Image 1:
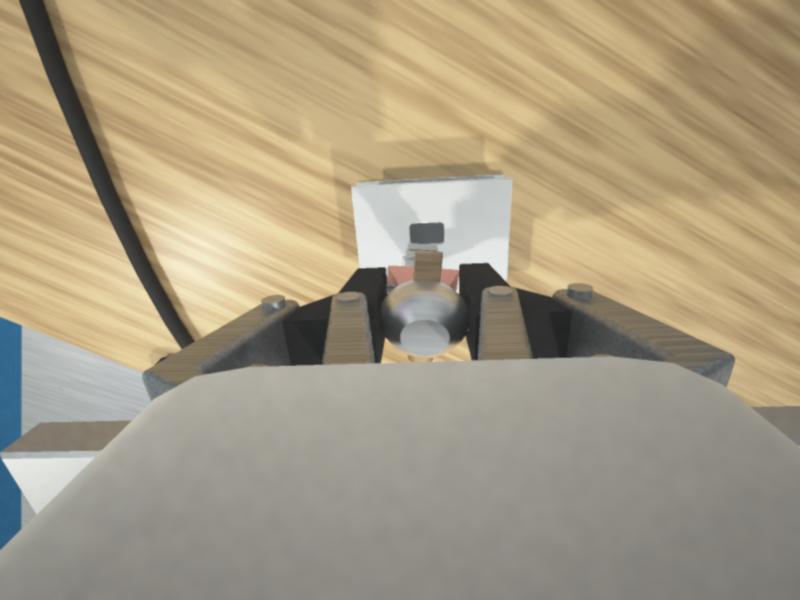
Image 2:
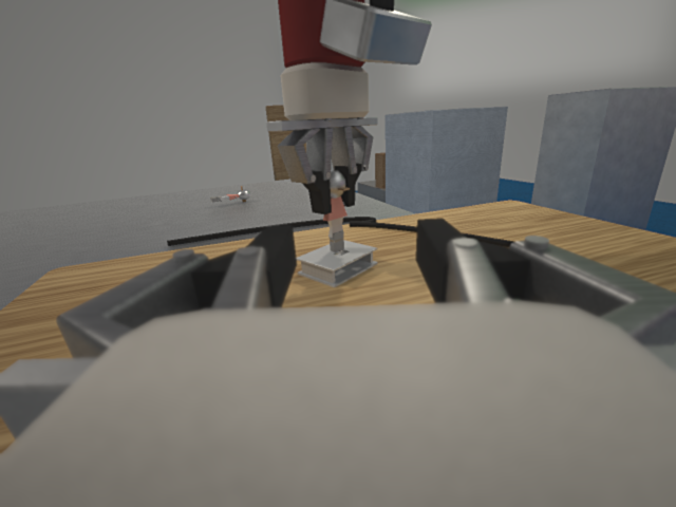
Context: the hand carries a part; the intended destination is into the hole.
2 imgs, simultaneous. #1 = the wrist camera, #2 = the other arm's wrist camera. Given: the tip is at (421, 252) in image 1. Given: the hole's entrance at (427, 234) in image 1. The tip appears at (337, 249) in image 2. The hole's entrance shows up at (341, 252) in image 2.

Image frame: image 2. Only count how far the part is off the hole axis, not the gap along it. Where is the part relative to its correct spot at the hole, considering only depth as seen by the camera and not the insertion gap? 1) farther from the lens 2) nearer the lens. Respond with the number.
1
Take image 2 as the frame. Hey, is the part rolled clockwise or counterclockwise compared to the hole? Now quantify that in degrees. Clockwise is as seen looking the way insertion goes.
6 degrees clockwise
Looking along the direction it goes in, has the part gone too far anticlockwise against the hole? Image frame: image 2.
No
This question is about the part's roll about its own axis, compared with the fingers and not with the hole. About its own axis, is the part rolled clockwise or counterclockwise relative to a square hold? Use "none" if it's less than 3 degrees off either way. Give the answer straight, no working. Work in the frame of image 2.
clockwise
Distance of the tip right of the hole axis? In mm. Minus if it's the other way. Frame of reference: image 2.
-3.3
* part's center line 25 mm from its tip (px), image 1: (422, 276)
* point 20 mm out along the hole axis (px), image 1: (428, 249)
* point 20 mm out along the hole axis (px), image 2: (340, 228)
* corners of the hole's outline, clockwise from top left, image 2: (332, 254), (342, 249), (350, 251), (340, 256)
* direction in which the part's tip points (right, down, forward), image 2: [0.06, 0.93, 0.36]
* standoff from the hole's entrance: 0.5 mm
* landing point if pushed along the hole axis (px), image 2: (337, 250)
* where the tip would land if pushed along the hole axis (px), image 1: (421, 252)
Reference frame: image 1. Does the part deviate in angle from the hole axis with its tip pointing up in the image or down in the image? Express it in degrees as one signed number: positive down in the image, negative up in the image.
0
